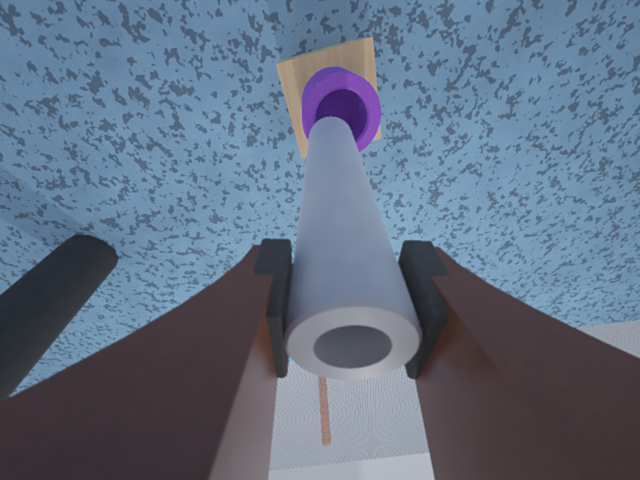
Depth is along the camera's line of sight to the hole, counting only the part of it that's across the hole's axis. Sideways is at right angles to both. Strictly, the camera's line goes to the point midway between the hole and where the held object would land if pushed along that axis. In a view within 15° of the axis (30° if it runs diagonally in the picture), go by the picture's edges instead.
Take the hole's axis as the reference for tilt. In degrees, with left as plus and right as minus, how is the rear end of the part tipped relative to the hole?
+3°
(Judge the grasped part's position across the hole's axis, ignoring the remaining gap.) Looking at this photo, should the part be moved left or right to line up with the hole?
It should be moved right.
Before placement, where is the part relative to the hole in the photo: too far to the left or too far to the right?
It's too far to the left.
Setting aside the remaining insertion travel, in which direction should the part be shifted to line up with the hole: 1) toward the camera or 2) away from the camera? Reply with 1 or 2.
1
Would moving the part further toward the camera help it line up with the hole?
Yes
